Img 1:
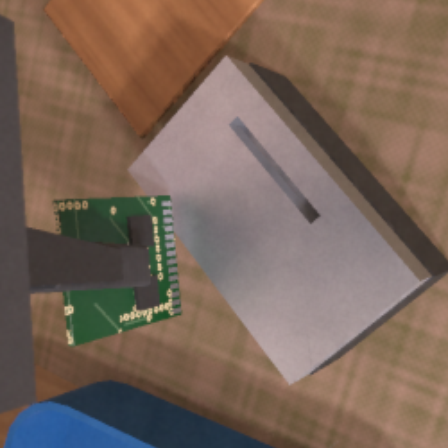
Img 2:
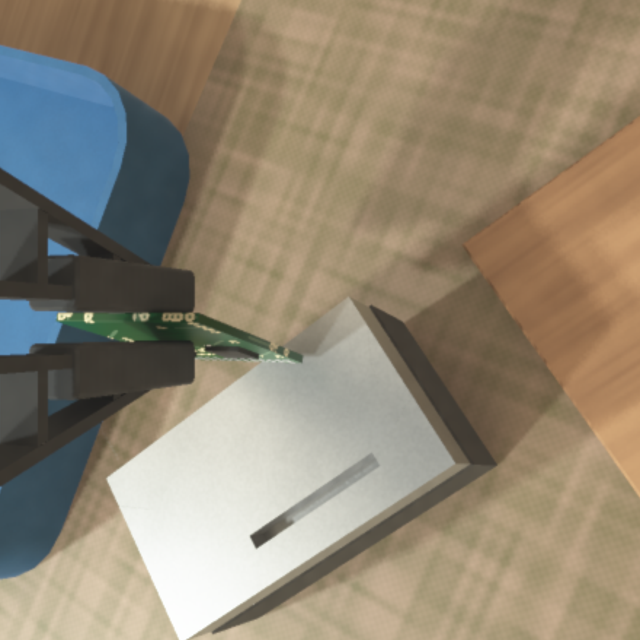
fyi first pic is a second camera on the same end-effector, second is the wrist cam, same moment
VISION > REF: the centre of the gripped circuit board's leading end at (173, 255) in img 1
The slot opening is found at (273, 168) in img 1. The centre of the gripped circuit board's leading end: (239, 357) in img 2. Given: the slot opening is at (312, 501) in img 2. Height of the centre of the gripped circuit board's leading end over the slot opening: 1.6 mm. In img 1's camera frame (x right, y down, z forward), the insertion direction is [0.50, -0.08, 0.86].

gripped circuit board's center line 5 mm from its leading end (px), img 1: (162, 257)
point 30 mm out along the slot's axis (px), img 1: (208, 161)
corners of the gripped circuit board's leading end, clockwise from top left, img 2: (180, 351), (303, 355), (302, 363), (179, 359)
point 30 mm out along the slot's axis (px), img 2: (238, 508)
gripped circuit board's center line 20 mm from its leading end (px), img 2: (185, 338)
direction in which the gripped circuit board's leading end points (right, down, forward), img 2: [0.45, 0.20, 0.87]
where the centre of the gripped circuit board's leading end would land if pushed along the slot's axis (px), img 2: (242, 358)
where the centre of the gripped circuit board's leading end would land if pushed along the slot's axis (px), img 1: (177, 254)

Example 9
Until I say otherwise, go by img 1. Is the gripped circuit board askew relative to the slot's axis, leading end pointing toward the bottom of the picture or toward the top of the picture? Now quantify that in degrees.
1.9 degrees up

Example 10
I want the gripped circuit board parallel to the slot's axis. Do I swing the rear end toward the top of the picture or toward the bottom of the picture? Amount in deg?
1.9 degrees up

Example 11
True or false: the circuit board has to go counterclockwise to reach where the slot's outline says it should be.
True.

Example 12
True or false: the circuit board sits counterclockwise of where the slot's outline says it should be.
False.

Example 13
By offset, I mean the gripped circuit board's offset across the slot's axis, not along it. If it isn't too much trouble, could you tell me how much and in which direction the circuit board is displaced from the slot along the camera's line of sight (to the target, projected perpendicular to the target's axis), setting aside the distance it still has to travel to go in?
26.1 mm away from the camera

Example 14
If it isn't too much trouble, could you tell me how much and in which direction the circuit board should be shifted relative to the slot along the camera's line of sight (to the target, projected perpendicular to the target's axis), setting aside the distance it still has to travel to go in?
26.1 mm toward the camera

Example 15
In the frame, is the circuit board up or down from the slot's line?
It's down from the line in the frame.

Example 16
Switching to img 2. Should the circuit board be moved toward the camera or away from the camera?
toward the camera

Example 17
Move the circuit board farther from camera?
No
